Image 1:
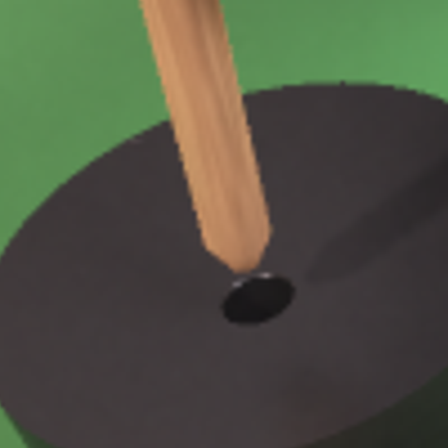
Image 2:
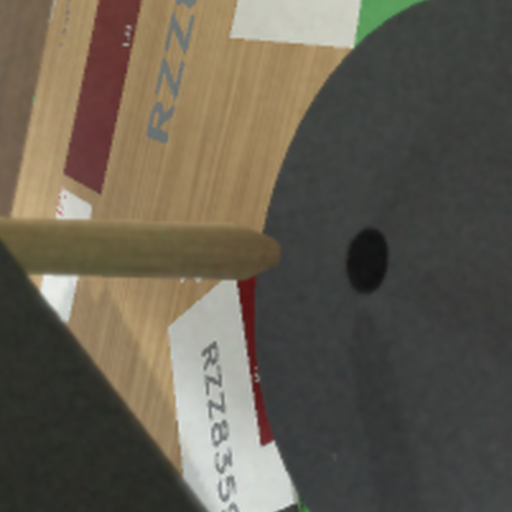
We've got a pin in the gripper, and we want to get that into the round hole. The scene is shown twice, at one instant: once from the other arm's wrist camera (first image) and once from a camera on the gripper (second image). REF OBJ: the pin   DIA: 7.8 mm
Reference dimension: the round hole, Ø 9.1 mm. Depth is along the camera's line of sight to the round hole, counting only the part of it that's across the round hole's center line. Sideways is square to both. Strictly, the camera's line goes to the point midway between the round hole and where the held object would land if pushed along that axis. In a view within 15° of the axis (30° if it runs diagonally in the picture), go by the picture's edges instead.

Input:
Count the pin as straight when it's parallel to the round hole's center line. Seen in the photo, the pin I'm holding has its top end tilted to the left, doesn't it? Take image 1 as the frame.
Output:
No
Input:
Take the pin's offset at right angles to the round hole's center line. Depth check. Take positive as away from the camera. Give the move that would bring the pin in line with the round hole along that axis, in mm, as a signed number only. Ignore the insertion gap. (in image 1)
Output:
+4.7
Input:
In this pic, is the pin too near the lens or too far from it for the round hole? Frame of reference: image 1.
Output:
Too near
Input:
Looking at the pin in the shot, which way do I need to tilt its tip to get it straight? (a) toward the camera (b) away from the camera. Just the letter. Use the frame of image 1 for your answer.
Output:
a
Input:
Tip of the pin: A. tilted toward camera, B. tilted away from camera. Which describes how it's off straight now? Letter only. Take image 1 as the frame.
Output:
B
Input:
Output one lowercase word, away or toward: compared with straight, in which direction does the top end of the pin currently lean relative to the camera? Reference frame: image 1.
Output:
toward
